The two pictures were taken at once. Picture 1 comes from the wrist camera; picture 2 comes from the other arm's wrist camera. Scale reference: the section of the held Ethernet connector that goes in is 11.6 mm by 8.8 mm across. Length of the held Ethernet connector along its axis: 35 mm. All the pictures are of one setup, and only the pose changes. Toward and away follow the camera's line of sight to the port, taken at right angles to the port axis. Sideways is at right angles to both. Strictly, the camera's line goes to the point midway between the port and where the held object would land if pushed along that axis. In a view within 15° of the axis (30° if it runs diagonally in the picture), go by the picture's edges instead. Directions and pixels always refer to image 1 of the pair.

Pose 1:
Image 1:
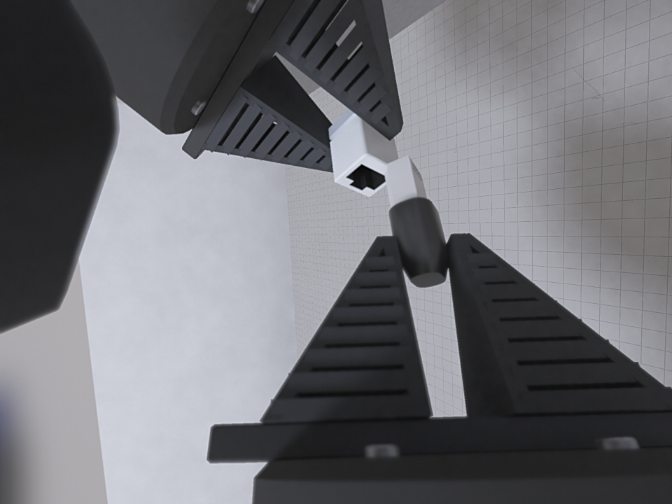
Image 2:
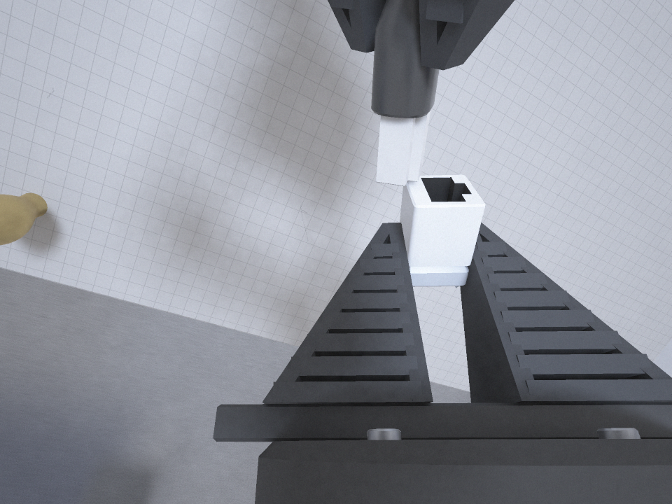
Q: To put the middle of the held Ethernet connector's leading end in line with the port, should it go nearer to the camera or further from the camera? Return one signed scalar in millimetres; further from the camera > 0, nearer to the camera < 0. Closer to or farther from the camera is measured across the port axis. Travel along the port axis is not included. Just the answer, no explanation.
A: 1.4
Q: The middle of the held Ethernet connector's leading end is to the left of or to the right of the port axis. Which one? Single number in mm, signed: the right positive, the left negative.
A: 11.1
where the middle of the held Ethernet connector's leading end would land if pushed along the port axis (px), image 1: (403, 166)
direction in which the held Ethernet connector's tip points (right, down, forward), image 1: [-0.08, -0.90, 0.43]

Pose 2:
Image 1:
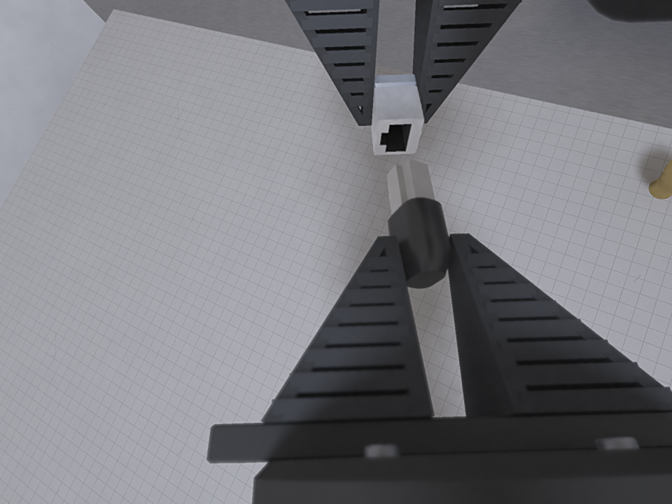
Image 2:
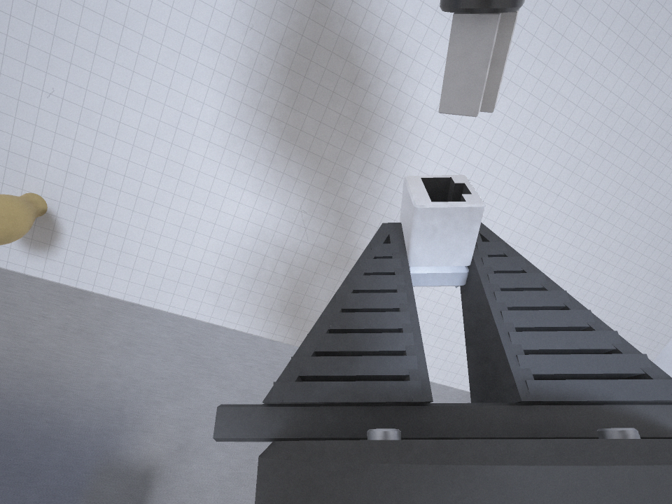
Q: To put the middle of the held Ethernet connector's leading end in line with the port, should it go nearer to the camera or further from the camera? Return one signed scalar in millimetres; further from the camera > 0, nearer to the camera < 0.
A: 4.0
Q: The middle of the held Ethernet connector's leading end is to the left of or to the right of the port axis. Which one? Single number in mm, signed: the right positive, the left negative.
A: 1.0
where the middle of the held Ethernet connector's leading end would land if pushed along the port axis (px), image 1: (399, 129)
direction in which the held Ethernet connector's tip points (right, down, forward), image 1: [-0.03, -0.87, 0.50]

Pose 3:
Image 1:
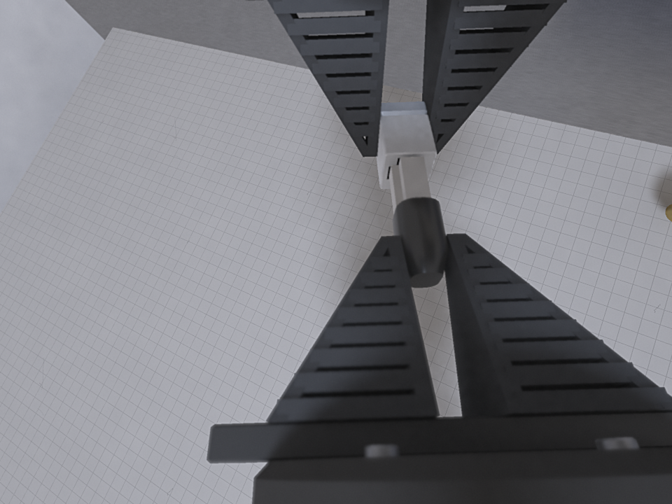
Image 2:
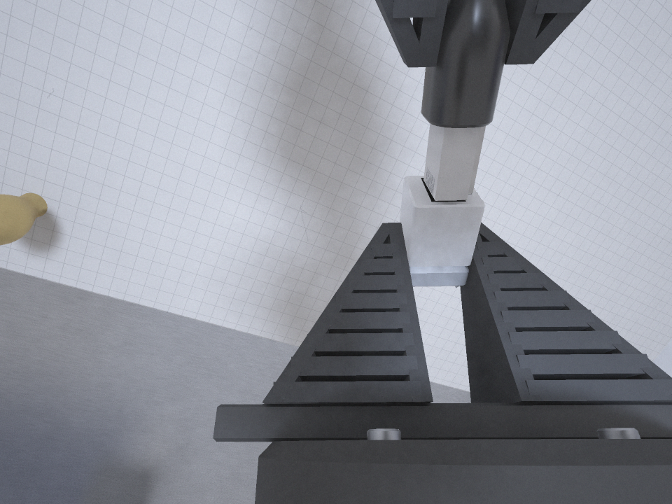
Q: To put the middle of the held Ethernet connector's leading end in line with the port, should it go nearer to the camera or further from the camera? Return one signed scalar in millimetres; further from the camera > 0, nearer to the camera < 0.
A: 1.6
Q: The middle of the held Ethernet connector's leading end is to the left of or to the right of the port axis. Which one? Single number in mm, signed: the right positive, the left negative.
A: 0.6
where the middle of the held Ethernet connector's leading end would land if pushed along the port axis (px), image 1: (408, 168)
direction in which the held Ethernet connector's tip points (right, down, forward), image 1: [-0.03, -0.90, 0.44]

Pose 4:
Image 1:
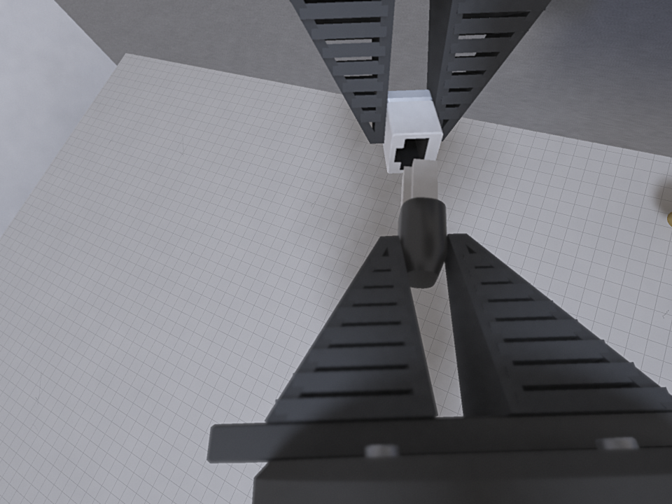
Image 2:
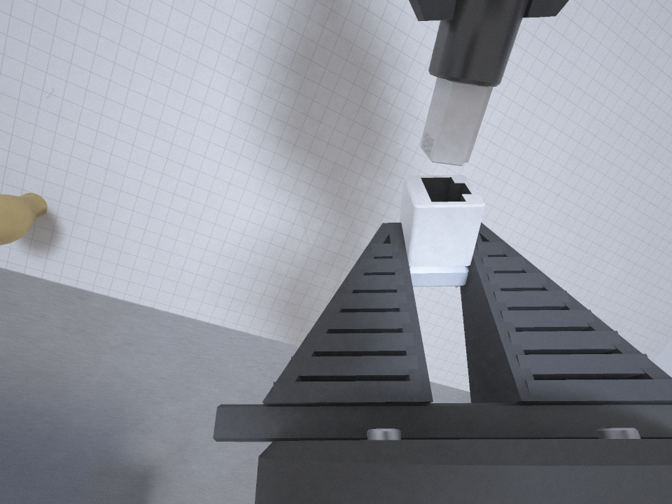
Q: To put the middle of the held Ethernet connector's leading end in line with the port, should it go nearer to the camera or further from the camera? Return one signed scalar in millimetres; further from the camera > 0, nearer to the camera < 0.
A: -1.2
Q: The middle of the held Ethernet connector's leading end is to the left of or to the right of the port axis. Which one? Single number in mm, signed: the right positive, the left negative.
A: 1.1
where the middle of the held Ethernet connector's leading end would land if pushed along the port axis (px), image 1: (417, 156)
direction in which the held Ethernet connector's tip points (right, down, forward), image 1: [0.13, -0.87, 0.48]
